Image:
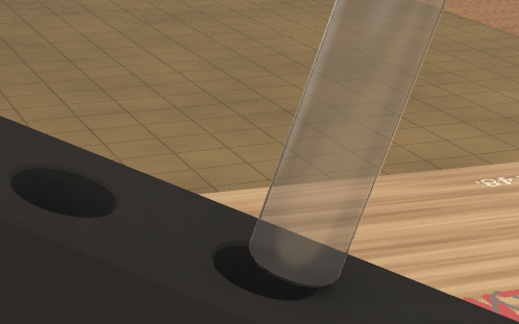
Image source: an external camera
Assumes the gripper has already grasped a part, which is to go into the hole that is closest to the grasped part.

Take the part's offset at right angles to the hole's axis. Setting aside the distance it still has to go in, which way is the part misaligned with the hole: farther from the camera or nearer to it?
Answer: Farther
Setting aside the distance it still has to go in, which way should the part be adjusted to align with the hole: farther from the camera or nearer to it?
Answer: Nearer
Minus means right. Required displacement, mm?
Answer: 4 mm
